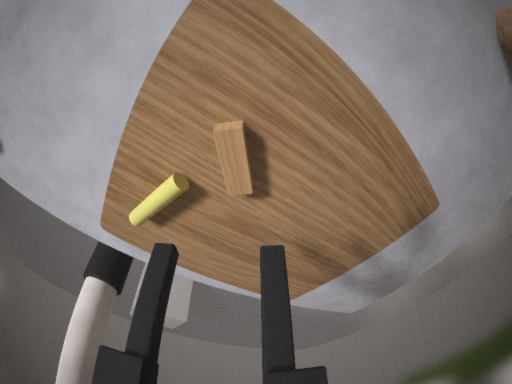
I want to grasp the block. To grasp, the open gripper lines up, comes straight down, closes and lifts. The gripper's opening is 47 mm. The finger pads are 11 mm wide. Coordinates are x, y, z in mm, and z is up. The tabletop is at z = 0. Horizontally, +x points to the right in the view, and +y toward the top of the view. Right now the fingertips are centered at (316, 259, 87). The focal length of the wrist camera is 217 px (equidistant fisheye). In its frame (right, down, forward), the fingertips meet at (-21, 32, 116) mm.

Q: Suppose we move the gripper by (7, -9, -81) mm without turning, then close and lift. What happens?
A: It slips out of the fingers as they lift.

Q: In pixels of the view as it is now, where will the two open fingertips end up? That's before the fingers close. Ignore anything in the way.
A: (211, 177) and (266, 176)

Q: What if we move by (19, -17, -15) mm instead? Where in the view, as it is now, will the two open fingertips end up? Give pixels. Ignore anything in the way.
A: (217, 247) and (288, 247)

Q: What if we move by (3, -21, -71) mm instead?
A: (206, 196) and (261, 195)
